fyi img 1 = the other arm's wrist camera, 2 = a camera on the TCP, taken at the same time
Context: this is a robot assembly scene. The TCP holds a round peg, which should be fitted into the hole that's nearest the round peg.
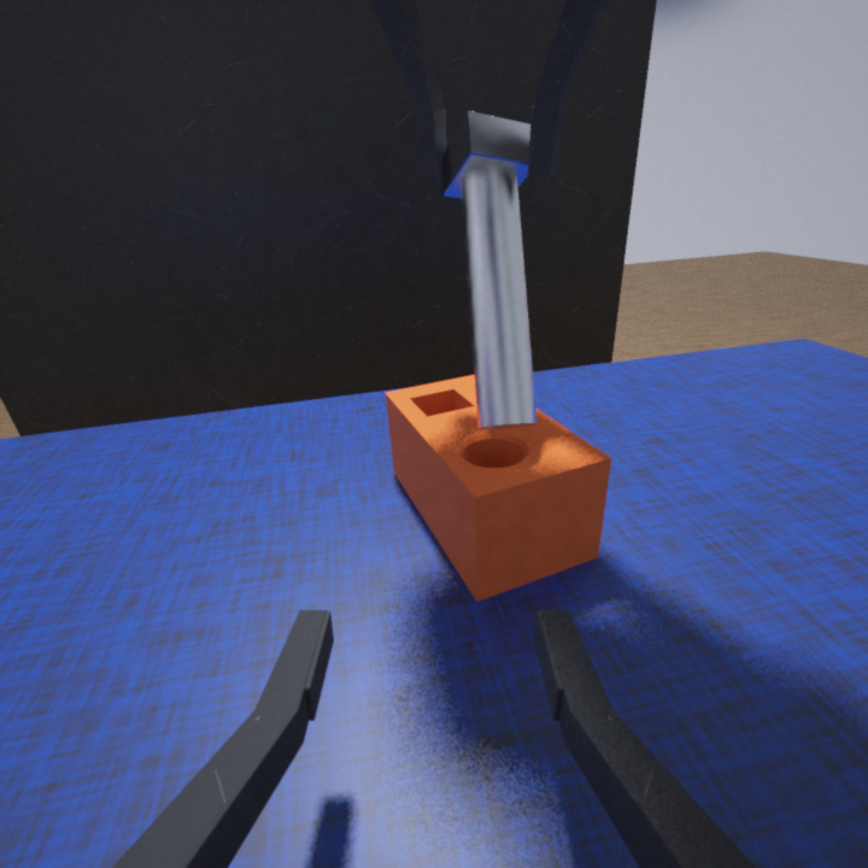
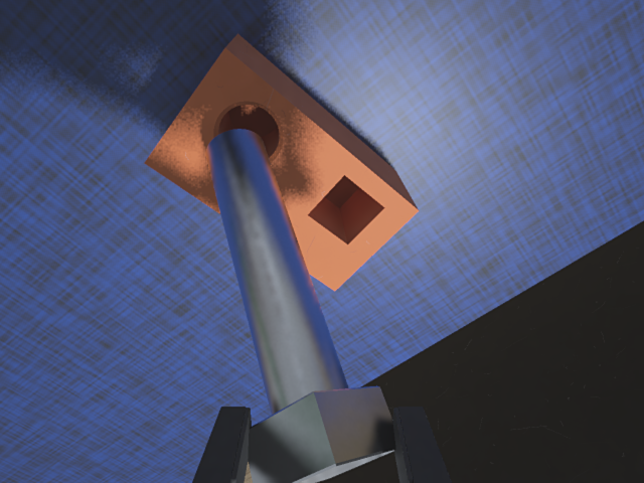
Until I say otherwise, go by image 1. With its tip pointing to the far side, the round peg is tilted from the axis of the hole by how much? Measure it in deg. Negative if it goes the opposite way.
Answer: -31

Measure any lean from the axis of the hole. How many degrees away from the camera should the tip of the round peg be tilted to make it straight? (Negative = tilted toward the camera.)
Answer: 31°
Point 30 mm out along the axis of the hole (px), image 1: (493, 376)
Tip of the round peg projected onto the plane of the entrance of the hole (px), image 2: (238, 143)

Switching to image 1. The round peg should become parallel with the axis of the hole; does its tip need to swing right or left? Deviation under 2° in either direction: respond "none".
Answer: Left

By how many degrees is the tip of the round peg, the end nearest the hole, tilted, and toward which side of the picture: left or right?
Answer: 5° to the right
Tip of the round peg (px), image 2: (235, 151)
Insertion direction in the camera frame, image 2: [-0.07, -0.51, 0.86]
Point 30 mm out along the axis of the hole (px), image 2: (242, 163)
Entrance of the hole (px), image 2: (248, 136)
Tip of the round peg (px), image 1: (507, 426)
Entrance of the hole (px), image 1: (493, 449)
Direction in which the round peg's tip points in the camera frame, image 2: [-0.31, -0.81, 0.49]
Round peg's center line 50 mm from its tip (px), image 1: (497, 296)
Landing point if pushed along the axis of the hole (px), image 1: (506, 448)

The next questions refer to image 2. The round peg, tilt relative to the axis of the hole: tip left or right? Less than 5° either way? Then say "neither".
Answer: Left

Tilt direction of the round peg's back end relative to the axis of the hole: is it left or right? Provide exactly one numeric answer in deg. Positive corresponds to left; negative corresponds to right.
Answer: -23

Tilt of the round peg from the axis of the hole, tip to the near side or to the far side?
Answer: Near side

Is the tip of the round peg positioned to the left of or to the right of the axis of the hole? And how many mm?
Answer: Left, 3 mm
